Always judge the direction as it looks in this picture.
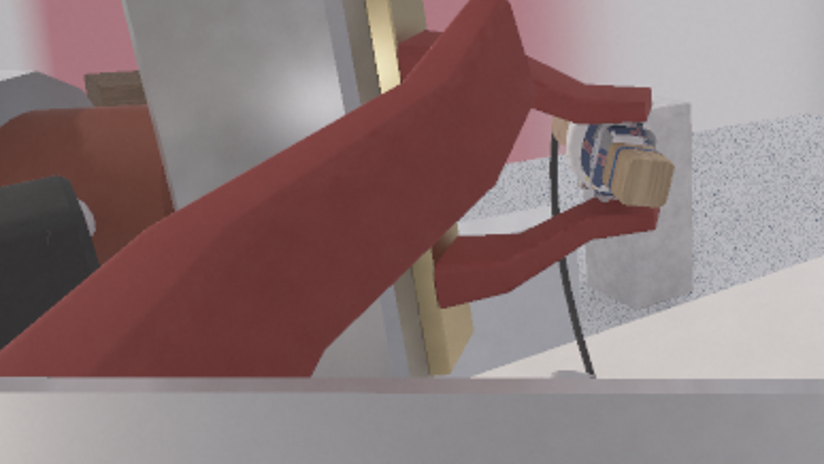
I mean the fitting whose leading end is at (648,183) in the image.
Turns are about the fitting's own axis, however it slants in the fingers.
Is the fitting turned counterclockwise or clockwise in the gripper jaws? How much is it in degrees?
18 deg clockwise
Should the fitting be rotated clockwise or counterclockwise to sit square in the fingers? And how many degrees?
18 deg counterclockwise
